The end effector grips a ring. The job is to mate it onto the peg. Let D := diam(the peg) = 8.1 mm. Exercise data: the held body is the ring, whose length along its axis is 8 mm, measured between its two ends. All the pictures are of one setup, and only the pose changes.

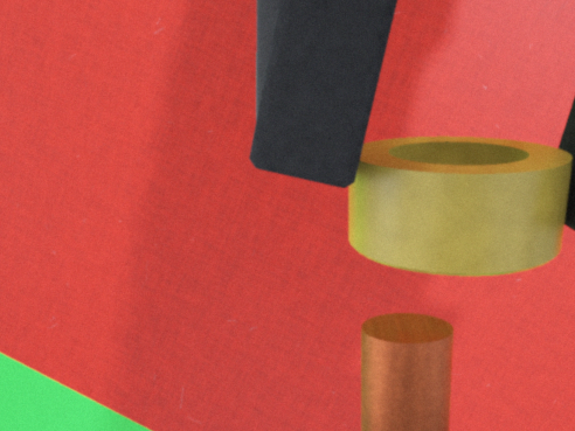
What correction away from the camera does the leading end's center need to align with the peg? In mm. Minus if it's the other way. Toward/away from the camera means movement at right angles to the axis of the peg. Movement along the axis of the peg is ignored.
0.0
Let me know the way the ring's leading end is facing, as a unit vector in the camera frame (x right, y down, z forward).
[0.01, 0.93, 0.36]

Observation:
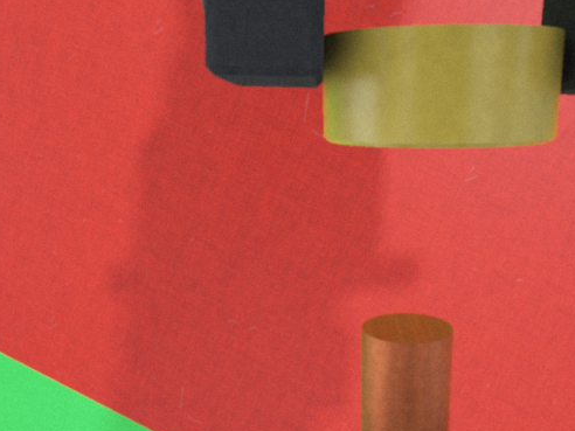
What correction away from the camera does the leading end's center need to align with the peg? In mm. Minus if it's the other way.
2.9
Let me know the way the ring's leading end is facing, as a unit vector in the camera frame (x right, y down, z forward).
[0.01, 0.96, 0.28]

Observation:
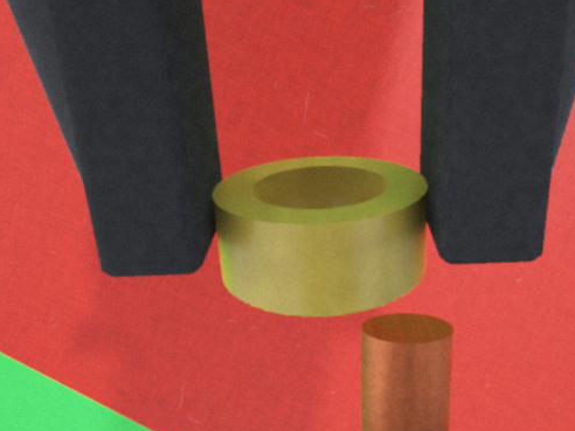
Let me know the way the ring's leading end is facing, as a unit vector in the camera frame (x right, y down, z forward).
[0.04, 0.89, 0.45]

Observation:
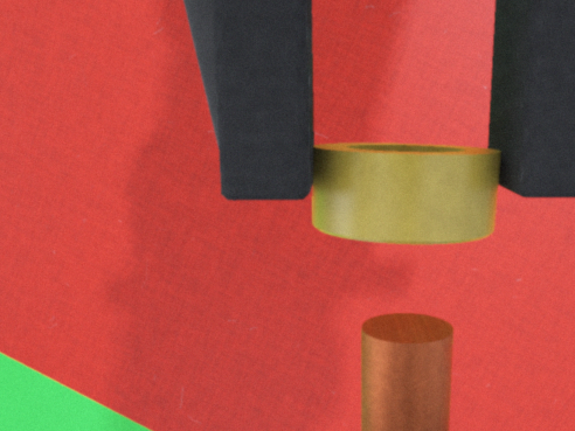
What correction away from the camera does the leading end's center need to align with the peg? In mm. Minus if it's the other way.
-8.1
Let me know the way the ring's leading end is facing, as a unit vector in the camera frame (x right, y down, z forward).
[-0.02, 0.96, 0.26]

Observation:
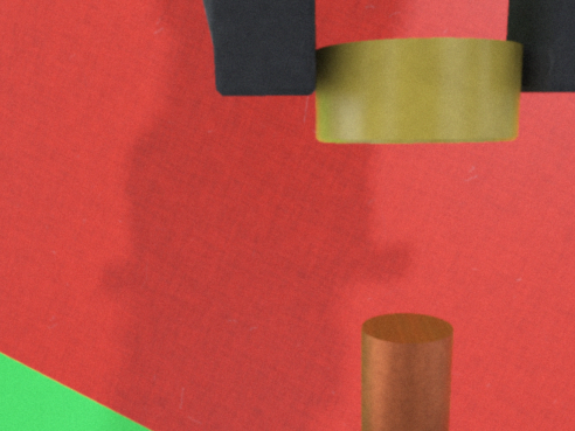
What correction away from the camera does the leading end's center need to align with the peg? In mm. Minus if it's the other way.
-4.5
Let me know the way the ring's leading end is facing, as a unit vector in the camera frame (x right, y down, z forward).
[0.01, 0.97, 0.24]

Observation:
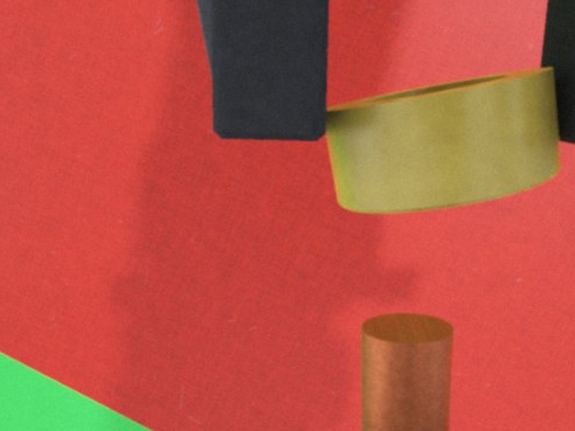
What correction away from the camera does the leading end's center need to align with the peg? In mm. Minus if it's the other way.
1.9
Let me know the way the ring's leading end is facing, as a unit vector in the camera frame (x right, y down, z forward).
[0.18, 0.94, 0.30]

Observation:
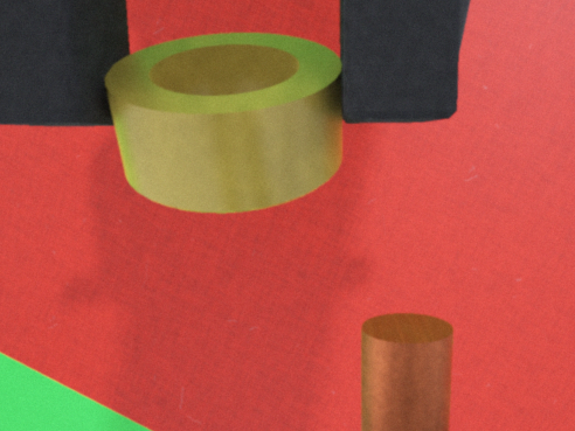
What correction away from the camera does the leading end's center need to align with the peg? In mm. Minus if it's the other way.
0.7
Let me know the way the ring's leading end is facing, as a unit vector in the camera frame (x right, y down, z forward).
[0.02, 0.80, 0.60]

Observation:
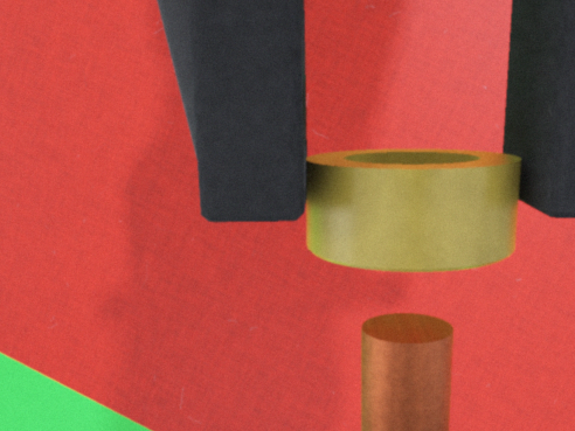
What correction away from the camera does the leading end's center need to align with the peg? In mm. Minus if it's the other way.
0.0
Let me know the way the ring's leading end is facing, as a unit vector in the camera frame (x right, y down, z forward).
[0.01, 0.96, 0.28]
